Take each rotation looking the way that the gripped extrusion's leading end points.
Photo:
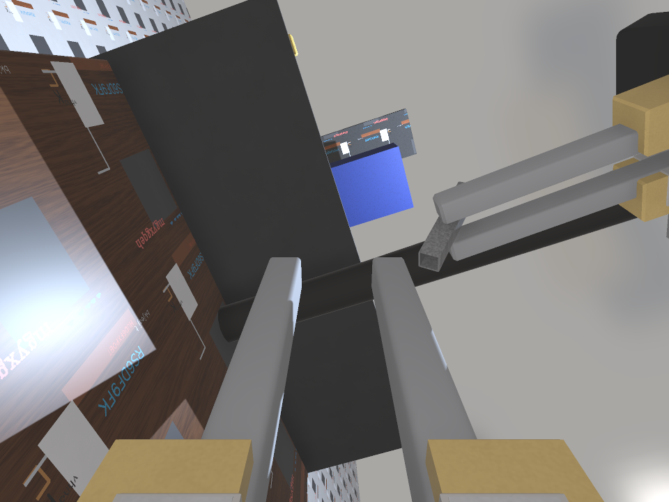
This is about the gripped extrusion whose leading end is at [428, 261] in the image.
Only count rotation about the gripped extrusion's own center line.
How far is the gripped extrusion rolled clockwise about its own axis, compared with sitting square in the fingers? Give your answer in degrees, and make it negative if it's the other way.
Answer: -17
